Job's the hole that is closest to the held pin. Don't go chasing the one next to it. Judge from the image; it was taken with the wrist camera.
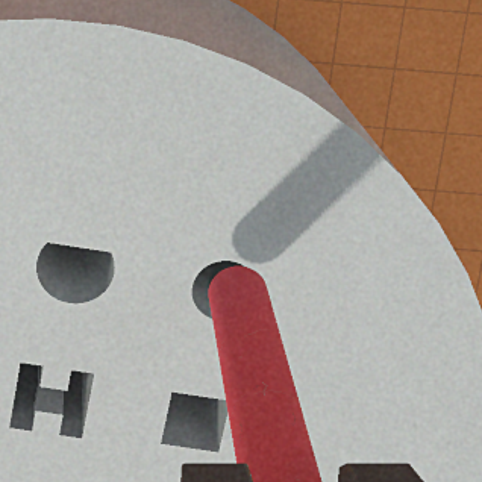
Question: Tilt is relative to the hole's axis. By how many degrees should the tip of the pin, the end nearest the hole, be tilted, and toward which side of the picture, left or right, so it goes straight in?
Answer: 2° to the left
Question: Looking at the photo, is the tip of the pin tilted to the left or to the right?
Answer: To the right.
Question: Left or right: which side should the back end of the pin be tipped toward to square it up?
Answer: Right
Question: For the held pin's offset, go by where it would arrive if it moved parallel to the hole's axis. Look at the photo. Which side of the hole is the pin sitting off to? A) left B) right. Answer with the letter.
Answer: B
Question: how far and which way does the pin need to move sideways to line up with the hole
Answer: 1.2 mm left
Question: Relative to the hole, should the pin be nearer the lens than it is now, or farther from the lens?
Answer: Farther
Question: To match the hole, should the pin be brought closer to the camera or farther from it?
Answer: Farther
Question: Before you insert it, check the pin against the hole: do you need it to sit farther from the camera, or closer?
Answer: Farther
